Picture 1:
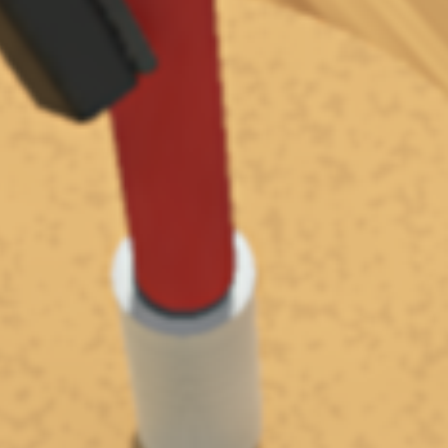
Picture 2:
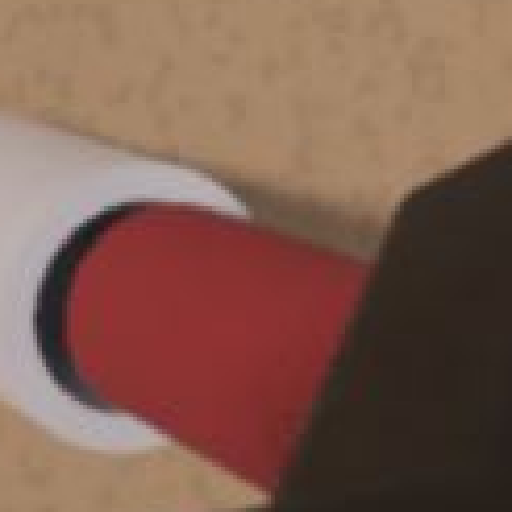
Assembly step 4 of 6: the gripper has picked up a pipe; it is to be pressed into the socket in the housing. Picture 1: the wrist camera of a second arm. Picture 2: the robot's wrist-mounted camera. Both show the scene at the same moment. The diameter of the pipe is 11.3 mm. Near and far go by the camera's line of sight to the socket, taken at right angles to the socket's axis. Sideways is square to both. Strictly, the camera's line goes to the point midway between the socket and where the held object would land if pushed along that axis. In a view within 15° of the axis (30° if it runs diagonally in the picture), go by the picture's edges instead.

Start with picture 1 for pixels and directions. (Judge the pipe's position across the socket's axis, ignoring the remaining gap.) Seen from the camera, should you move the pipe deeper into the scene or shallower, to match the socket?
Deeper
